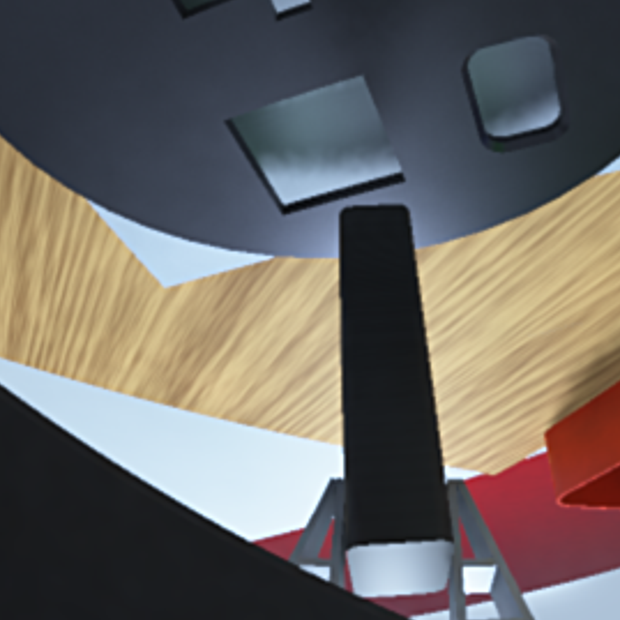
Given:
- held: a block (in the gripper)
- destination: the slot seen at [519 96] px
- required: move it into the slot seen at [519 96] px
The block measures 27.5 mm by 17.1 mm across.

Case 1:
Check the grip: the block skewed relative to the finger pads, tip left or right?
left

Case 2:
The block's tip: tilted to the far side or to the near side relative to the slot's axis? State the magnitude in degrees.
6.2° to the far side

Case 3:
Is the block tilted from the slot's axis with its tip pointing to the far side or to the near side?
far side

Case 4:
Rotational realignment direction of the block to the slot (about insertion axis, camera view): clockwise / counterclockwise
counterclockwise

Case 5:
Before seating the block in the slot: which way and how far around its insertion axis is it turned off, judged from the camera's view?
clockwise 17.6°

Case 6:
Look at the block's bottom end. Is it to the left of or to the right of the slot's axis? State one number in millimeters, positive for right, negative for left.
-43.0

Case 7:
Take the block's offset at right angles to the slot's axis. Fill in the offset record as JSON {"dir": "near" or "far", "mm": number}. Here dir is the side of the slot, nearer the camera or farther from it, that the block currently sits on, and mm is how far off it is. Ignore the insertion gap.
{"dir": "far", "mm": 16.1}

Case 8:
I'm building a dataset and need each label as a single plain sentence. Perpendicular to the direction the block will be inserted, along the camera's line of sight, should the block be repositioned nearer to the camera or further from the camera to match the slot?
It should be repositioned nearer to the camera.

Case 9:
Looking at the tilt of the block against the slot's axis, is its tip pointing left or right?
left

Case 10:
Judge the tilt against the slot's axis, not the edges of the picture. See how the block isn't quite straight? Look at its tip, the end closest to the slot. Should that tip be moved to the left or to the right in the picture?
Right

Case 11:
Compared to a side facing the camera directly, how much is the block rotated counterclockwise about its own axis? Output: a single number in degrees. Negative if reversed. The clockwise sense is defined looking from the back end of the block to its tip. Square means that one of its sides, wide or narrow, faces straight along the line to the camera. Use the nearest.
-1.9
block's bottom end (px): [375, 247]
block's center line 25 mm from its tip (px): [380, 323]
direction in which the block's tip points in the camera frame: [-0.08, -0.71, 0.70]
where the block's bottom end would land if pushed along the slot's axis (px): [370, 170]
